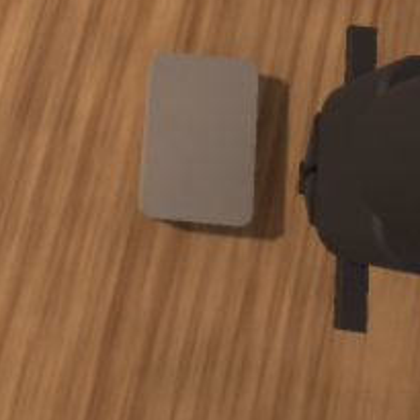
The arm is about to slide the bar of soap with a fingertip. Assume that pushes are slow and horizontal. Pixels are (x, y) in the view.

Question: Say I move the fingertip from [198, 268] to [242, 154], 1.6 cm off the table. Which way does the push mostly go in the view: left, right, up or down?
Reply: up

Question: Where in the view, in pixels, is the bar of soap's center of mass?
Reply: [197, 139]

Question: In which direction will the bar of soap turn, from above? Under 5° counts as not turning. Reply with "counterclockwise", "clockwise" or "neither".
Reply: counterclockwise
